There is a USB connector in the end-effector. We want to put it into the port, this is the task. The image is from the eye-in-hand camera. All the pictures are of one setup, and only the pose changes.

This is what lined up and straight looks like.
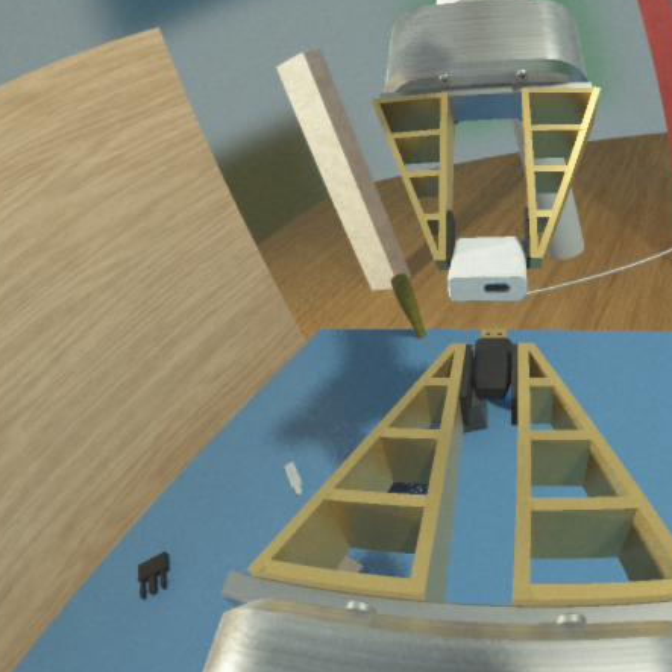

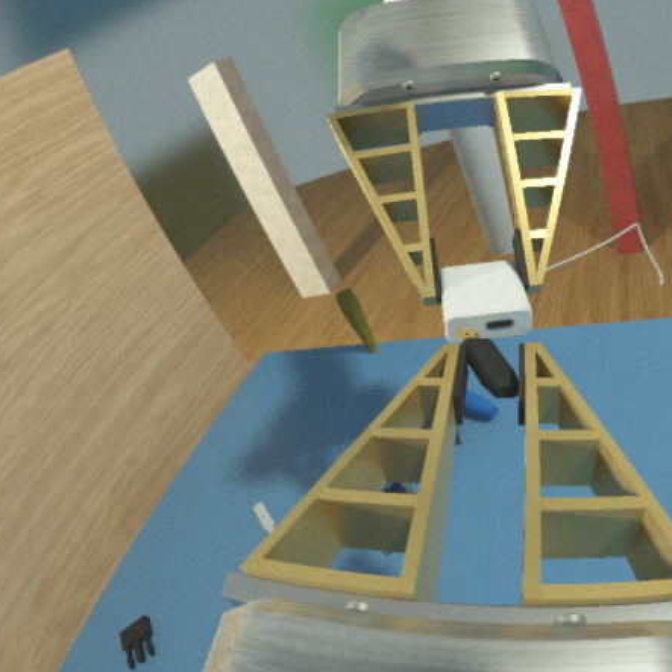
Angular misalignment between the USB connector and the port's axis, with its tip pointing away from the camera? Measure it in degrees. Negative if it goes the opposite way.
-5
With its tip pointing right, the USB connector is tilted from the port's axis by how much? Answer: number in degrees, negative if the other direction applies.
-18
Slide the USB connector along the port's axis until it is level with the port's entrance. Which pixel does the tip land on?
x=465, y=324
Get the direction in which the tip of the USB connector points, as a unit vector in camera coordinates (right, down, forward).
[-0.38, -0.61, 0.70]

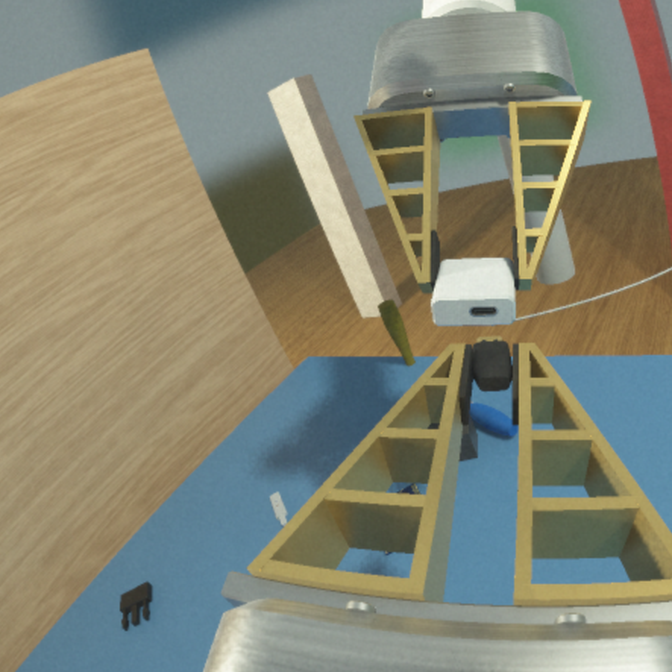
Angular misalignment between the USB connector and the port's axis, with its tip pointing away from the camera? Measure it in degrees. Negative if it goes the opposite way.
10
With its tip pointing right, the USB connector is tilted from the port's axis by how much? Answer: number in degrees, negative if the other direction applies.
-3
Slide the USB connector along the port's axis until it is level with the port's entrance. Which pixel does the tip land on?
x=490, y=319
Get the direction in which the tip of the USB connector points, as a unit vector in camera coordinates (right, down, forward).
[0.04, -0.42, 0.91]

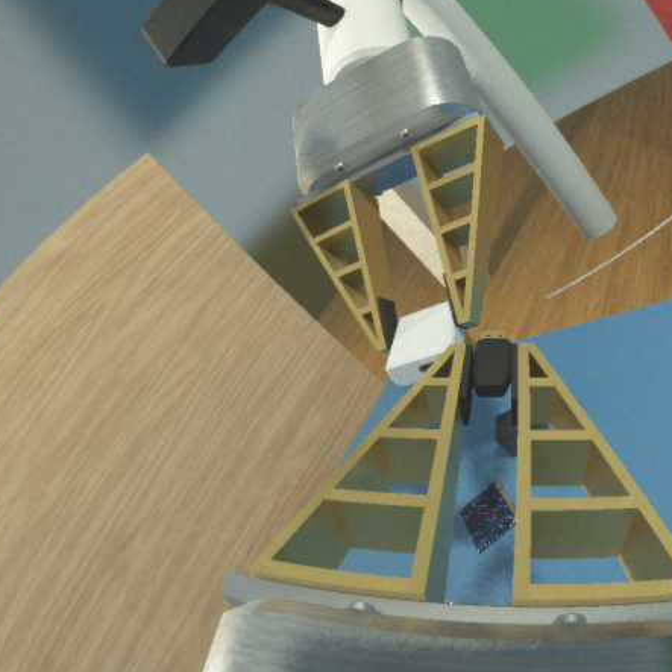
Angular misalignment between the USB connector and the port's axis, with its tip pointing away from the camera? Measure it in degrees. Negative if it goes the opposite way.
7
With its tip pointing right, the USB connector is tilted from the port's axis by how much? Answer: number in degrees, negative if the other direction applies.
2
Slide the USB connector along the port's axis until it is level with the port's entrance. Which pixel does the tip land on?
x=495, y=315
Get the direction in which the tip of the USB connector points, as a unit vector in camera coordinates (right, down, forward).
[0.13, -0.56, 0.82]

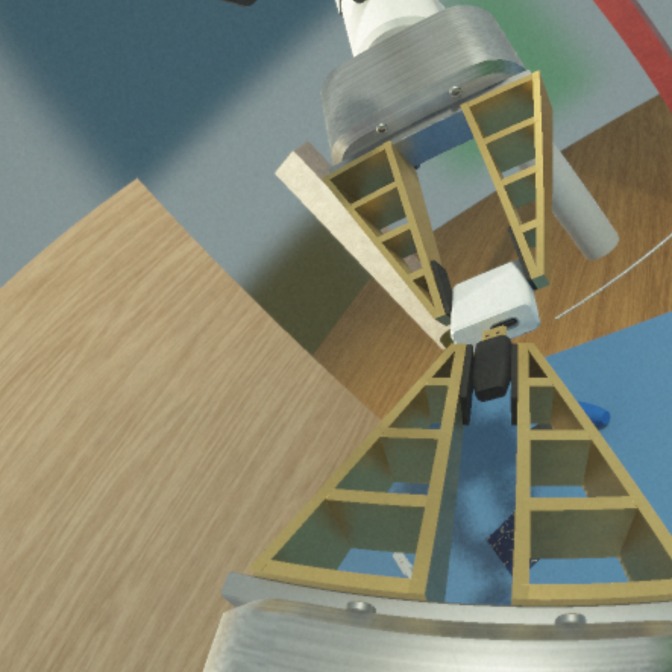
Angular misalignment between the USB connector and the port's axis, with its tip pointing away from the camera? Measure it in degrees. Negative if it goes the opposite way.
-3
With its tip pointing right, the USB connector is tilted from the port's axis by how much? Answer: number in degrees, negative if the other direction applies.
4
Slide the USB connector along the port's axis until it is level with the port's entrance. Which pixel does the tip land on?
x=494, y=328
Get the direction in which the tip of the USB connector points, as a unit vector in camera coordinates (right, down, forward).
[0.12, -0.62, 0.78]

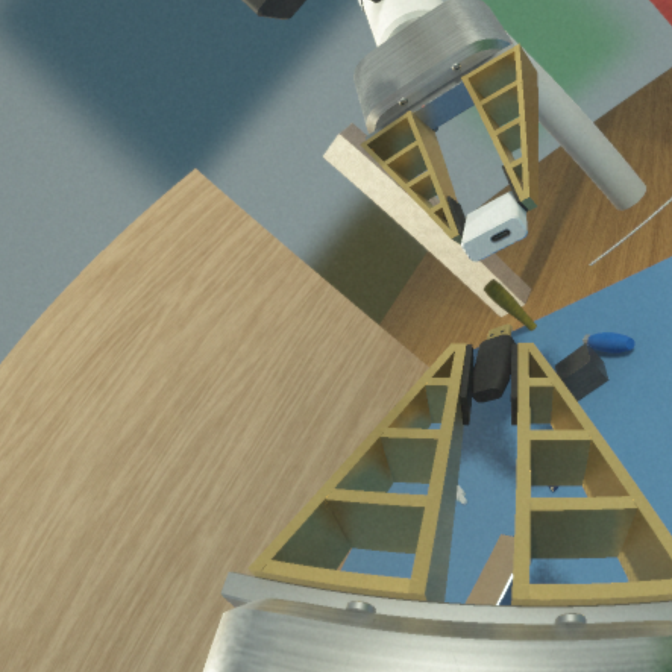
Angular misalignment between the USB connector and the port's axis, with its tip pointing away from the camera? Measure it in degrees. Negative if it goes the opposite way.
-3
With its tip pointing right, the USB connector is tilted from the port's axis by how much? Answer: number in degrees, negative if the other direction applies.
6
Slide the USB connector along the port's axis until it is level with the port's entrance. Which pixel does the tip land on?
x=503, y=239
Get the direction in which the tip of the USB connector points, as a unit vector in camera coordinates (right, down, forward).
[0.21, -0.65, 0.73]

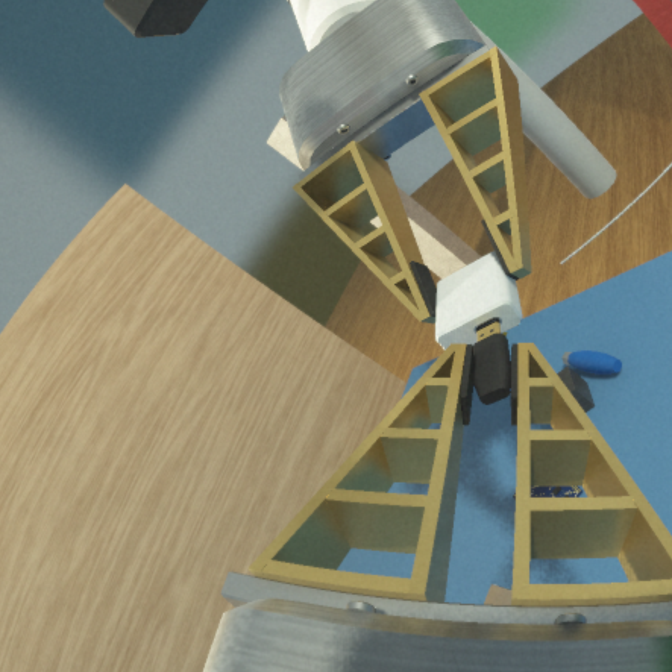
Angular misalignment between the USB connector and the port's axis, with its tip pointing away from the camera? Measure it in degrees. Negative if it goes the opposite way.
0
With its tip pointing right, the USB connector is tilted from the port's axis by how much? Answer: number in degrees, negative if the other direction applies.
0
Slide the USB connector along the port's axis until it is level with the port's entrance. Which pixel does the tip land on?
x=487, y=325
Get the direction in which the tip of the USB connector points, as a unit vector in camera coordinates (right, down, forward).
[0.01, -0.67, 0.74]

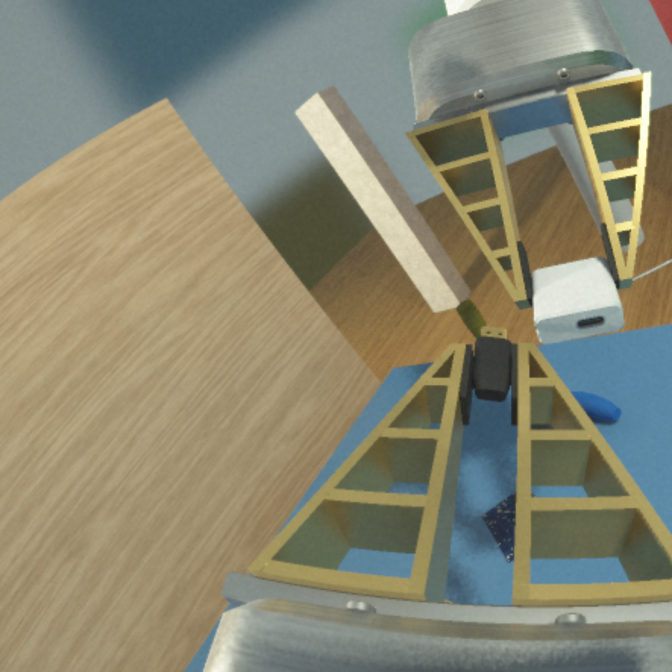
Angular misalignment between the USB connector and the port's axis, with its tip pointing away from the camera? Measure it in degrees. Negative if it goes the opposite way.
-2
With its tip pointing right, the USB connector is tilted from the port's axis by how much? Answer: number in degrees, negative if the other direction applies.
0
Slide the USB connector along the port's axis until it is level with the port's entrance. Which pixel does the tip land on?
x=494, y=326
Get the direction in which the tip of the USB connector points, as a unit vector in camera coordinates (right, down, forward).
[0.11, -0.65, 0.76]
